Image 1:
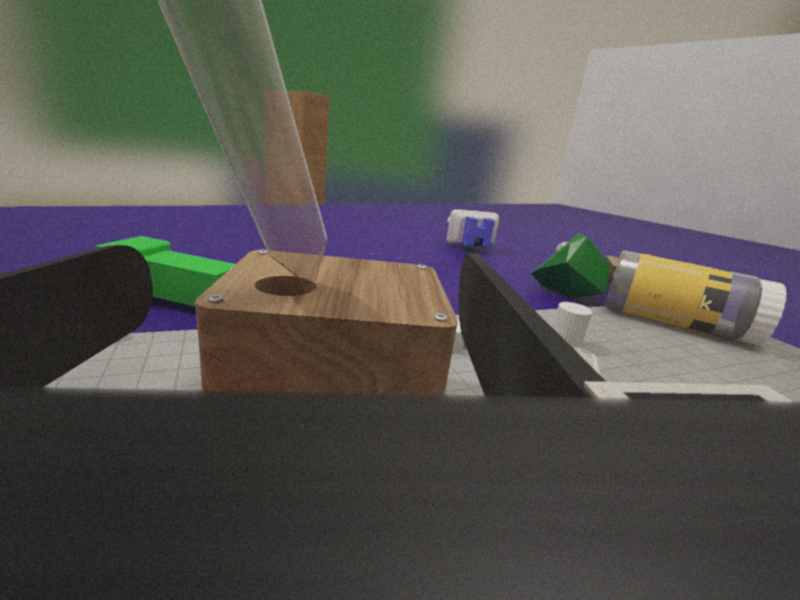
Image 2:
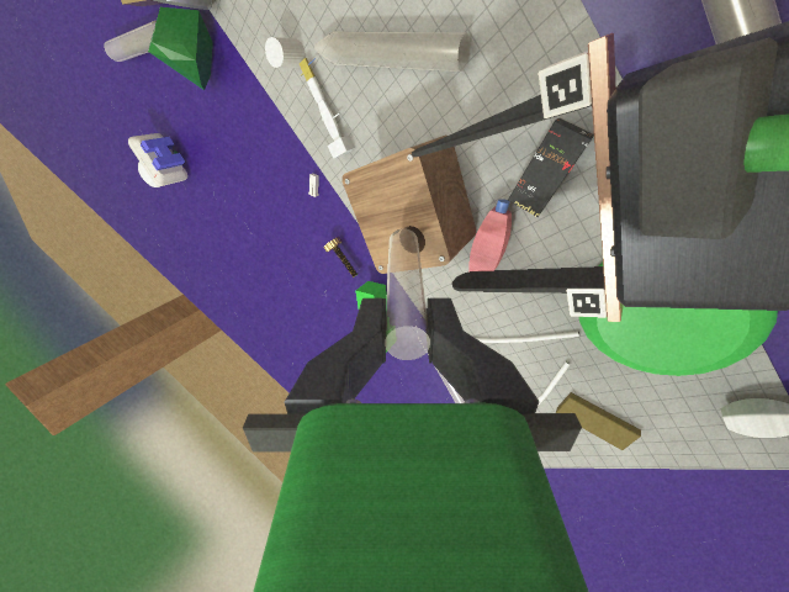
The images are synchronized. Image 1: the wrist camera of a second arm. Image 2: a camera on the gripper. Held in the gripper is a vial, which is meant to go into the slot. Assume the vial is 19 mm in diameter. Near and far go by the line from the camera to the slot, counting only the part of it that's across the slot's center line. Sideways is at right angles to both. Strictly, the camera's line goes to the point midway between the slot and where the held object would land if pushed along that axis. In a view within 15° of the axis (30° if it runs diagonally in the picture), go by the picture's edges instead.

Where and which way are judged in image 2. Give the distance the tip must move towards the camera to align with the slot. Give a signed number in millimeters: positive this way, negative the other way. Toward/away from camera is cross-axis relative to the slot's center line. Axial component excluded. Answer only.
1

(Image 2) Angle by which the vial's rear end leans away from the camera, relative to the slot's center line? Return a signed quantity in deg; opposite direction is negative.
-23.2

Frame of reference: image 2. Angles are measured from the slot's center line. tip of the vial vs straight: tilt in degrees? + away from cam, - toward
+23.2°

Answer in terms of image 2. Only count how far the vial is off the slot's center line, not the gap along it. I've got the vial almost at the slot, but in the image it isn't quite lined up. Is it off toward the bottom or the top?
top

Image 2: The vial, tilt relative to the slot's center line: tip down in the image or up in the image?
Up

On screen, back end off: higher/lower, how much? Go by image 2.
Lower, 20.4°

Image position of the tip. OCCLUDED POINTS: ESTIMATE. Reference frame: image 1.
(310, 279)

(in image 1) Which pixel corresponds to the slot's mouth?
(286, 285)

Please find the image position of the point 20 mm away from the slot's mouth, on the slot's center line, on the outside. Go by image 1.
(286, 227)

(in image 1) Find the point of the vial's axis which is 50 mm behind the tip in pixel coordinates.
(263, 146)

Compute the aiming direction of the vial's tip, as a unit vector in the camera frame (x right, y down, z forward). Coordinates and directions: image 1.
[0.07, 0.65, 0.76]

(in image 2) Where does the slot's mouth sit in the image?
(412, 240)

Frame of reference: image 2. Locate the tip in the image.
(403, 231)

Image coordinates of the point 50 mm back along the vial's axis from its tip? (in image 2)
(404, 266)

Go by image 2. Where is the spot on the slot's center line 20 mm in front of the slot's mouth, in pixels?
(397, 251)

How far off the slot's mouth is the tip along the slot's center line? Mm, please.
1 mm

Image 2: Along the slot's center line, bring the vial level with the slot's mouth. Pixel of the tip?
(404, 230)

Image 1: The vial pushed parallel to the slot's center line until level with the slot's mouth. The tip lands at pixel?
(310, 283)
